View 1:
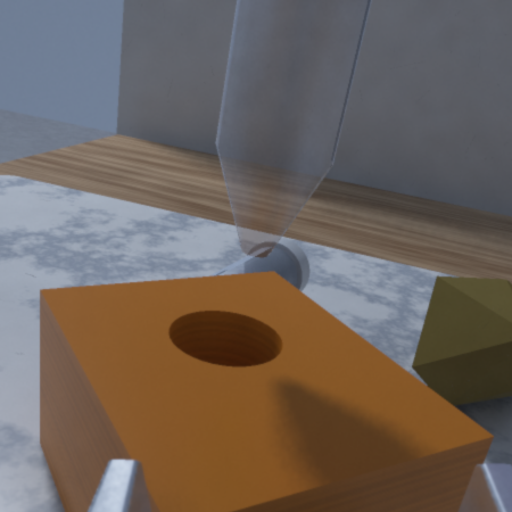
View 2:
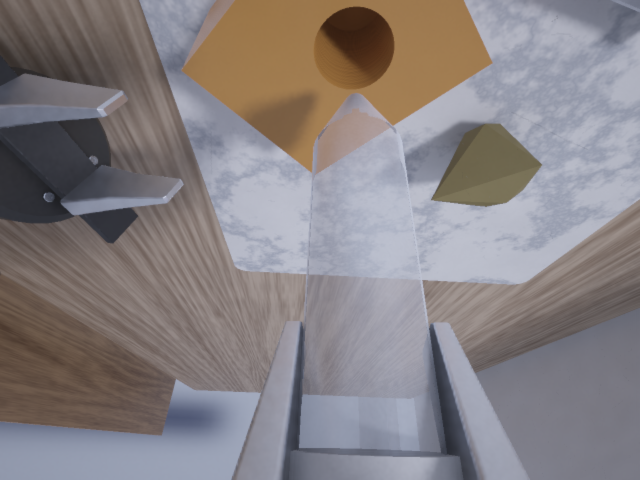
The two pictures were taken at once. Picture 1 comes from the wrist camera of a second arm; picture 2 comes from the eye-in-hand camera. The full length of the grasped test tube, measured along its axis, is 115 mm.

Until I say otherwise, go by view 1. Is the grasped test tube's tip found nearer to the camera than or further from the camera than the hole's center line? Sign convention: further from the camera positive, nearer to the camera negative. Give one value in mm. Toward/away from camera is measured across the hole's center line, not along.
0
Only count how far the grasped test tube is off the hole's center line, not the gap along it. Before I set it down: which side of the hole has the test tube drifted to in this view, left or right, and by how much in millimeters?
Right, 4 millimeters
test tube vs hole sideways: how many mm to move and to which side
4 mm, left
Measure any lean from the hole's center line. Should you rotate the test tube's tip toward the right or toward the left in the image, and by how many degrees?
Toward the right, 2°
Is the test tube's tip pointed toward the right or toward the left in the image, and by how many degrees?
Toward the left, 2°
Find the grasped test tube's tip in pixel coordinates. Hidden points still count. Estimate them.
[255, 252]
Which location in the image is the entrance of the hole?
[226, 336]
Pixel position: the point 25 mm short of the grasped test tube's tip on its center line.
[274, 154]
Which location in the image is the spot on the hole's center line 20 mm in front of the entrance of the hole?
[236, 268]
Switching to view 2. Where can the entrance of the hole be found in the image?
[353, 52]
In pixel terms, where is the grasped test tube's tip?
[355, 102]
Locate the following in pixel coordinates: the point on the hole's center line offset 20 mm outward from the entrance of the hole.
[354, 82]
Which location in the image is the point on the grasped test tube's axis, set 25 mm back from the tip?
[357, 151]
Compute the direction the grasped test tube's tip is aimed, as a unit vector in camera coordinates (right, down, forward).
[0.02, -0.86, 0.52]
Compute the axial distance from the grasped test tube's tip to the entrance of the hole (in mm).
25
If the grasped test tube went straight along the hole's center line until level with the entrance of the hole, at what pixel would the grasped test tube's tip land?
[353, 63]
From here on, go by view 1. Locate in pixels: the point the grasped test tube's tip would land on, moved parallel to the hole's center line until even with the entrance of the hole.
[241, 339]
